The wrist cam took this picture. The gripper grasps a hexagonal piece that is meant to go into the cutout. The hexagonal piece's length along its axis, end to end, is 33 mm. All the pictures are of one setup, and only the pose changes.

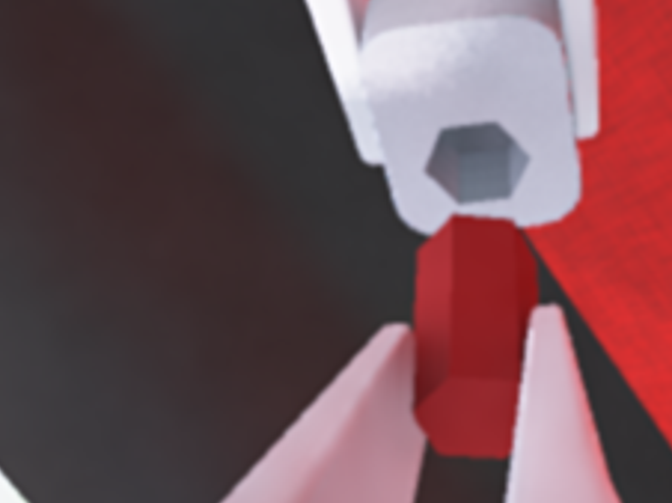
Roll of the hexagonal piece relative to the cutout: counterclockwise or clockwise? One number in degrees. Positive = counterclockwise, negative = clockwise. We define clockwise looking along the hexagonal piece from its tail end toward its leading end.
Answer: -15.9
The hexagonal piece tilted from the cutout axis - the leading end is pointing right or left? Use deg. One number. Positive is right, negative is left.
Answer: 0.0
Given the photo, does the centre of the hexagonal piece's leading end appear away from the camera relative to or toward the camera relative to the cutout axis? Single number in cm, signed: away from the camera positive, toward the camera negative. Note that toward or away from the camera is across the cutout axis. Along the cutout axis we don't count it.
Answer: 0.00
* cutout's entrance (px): [477, 164]
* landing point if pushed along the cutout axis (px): [477, 164]

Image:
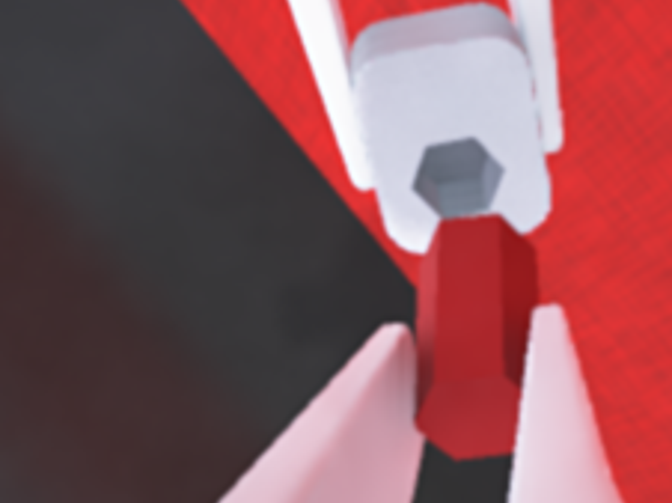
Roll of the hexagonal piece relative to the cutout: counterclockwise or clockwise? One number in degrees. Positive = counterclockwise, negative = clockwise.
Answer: 0.0
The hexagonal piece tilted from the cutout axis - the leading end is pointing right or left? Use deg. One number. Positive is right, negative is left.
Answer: 7.6
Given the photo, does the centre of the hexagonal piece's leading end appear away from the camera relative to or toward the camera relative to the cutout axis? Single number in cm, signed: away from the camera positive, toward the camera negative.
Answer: -0.84
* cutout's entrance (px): [458, 179]
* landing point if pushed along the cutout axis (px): [452, 138]

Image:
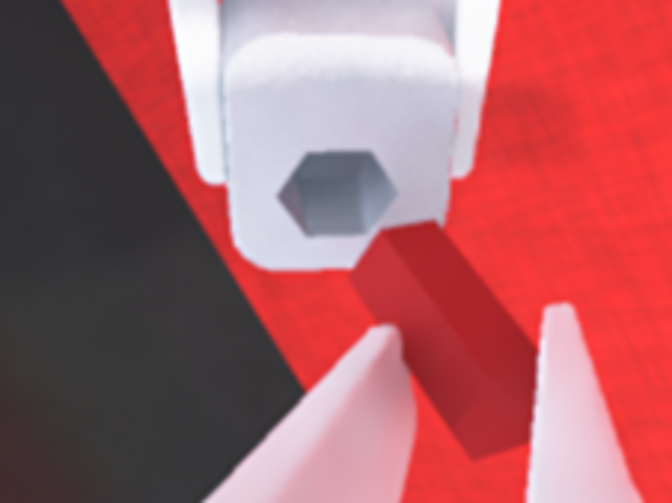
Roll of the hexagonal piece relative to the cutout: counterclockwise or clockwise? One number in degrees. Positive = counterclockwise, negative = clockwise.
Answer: -3.1
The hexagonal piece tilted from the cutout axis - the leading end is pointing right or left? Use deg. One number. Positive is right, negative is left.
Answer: -16.0
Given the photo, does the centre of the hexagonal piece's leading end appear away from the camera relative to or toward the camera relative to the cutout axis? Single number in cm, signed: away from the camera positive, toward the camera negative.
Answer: 0.76
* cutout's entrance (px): [338, 195]
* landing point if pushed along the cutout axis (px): [391, 224]

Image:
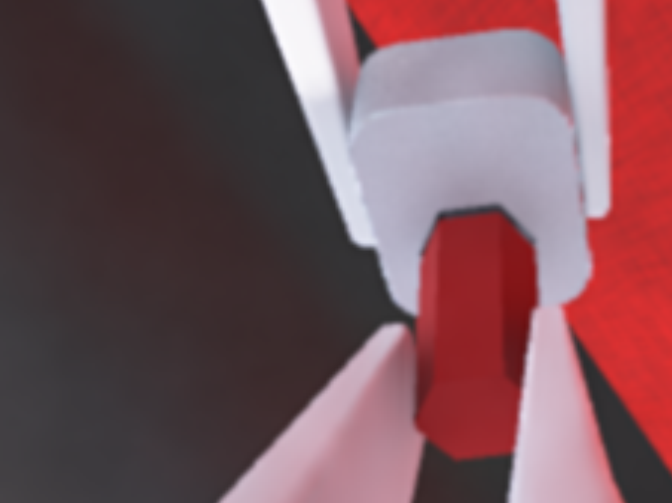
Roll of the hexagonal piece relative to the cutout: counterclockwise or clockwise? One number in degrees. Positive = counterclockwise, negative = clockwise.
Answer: 0.0
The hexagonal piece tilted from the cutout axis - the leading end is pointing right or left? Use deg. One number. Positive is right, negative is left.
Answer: 0.0
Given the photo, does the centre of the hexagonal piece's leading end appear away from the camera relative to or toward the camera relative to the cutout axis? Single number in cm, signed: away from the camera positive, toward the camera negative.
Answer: 0.00
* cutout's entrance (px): [478, 247]
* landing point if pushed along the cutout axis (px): [478, 247]

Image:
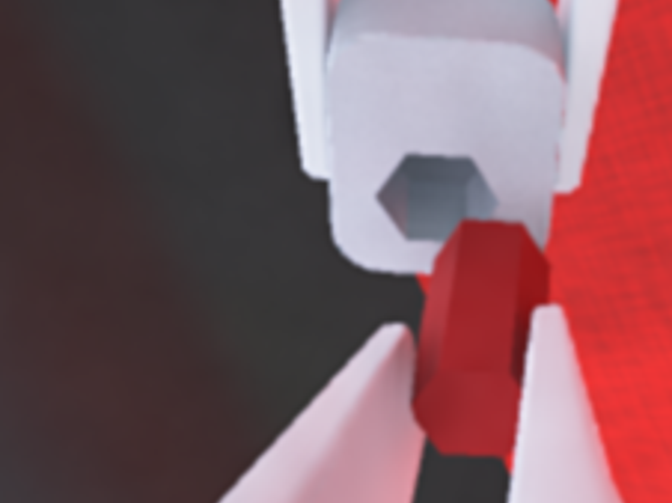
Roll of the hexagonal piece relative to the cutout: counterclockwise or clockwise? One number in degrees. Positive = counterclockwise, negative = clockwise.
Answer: 3.6
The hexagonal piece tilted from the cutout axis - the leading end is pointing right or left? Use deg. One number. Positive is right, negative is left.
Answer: 4.9
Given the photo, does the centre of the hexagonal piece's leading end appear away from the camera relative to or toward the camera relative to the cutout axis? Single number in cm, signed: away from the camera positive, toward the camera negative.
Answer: 1.09
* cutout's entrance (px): [437, 200]
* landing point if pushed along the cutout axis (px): [492, 257]

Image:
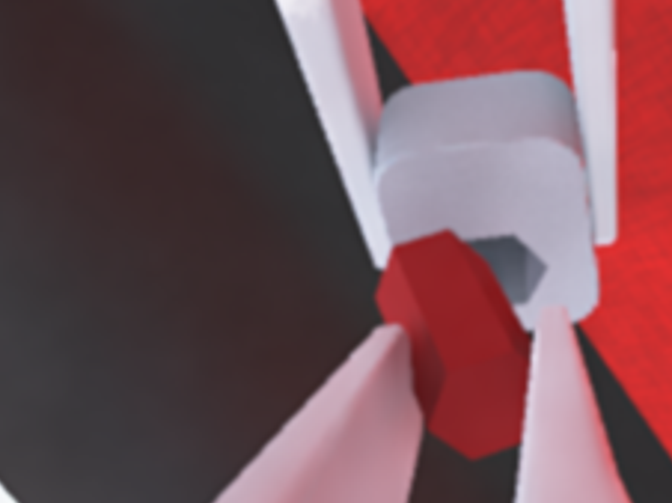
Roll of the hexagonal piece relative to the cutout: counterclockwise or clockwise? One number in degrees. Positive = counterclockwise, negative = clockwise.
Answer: 0.0
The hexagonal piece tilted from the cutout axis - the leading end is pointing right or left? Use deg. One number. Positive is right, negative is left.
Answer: -15.5
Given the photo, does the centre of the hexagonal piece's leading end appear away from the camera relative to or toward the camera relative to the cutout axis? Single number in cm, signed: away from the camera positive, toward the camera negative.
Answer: -0.64
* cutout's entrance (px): [493, 273]
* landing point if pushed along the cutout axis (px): [432, 243]

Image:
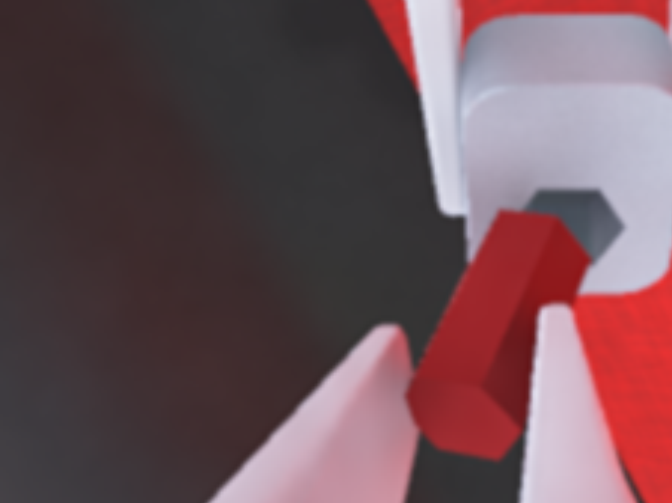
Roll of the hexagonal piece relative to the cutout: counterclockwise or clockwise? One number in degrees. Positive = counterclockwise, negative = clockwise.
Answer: 7.5
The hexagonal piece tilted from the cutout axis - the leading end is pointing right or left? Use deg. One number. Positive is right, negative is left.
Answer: 20.4
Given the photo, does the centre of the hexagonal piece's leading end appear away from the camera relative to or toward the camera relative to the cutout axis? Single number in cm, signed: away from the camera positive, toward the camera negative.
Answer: 0.01
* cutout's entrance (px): [567, 229]
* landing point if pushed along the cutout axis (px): [534, 231]

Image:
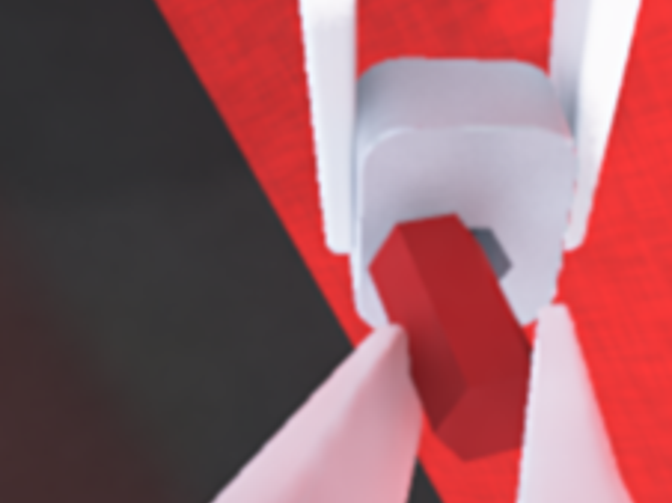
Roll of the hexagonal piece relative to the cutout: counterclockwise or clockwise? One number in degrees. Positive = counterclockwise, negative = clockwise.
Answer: 2.6
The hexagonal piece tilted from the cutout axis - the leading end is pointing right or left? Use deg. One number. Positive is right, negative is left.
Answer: -9.9
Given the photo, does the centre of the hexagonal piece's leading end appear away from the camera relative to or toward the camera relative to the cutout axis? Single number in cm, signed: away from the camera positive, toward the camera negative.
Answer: -0.54
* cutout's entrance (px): [456, 267]
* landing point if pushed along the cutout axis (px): [423, 246]
